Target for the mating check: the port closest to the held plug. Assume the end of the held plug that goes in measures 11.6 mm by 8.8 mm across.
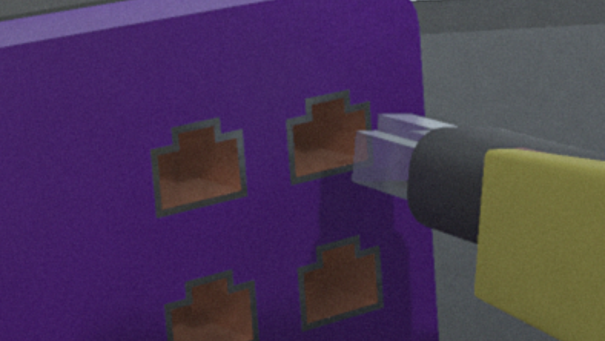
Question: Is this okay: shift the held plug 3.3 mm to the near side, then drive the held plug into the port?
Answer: No. Swing the held plug's back end 2° toward the top of the picture and 3° to the far side, pivoting on its tip. Twist it 10° counterclockwise, as seen from its back end. Then make that move, and push it straight in.
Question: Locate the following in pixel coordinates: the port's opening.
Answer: (330, 142)
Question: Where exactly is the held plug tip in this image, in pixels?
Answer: (389, 155)
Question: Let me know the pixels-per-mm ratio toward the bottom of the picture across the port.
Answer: 7.5
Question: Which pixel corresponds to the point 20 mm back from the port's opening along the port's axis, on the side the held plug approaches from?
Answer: (426, 165)
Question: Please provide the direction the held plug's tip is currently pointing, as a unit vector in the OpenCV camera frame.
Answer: [-0.50, -0.13, 0.85]
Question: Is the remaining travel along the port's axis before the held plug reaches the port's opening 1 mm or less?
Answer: No
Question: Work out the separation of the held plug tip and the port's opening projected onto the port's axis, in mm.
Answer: 8.7 mm
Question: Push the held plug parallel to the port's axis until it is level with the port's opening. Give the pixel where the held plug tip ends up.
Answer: (349, 146)
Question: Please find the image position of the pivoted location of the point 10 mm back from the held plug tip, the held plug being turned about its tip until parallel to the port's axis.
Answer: (439, 166)
